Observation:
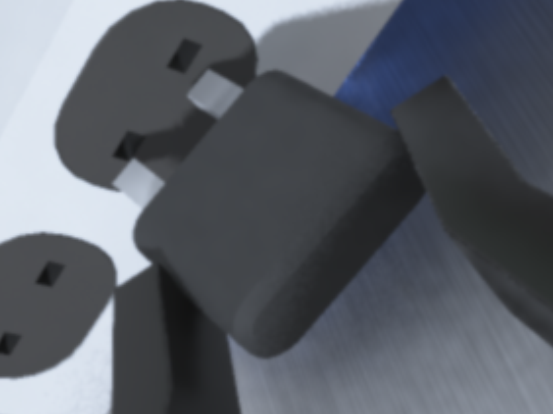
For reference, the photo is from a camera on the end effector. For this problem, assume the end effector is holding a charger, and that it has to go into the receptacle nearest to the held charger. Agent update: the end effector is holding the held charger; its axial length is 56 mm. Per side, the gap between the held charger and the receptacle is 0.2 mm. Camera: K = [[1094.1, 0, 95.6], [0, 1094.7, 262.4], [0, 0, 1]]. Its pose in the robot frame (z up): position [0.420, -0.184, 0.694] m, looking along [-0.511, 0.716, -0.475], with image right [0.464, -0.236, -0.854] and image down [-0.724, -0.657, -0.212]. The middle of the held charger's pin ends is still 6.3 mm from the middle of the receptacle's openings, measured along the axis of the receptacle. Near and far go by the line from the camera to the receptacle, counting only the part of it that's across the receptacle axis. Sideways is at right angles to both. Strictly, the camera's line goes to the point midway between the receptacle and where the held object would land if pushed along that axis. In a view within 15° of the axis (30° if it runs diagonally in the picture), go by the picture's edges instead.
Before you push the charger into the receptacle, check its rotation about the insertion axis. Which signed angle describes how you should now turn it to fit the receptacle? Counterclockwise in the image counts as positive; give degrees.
+21.5°
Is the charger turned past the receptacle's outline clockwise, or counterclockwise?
clockwise
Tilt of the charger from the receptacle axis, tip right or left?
left
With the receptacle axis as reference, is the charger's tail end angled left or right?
right
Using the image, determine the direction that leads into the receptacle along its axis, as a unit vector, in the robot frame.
[0.00, 1.00, 0.00]
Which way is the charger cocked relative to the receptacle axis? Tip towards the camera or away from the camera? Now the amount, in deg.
7.2° away
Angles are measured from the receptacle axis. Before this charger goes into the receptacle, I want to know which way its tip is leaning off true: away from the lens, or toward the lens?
Away from the lens
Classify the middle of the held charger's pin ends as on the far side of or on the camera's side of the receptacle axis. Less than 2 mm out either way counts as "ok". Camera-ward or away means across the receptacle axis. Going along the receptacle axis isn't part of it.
far side
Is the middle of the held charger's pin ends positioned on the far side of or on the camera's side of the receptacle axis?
far side
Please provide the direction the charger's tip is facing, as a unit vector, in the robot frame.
[-0.29, 0.95, 0.08]
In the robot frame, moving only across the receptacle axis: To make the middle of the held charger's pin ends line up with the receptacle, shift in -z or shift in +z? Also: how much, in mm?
1.4 mm +z
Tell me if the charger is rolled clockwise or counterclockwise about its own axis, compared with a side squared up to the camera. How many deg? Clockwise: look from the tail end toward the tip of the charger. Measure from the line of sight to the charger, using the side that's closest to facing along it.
6.3° clockwise
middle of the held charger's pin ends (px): (165, 131)
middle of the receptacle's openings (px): (155, 102)
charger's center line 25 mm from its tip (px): (233, 179)
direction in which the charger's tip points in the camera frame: [-0.43, -0.43, 0.80]
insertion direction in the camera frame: [-0.24, -0.66, 0.72]
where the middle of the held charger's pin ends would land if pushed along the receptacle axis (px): (156, 113)
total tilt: 17.6°
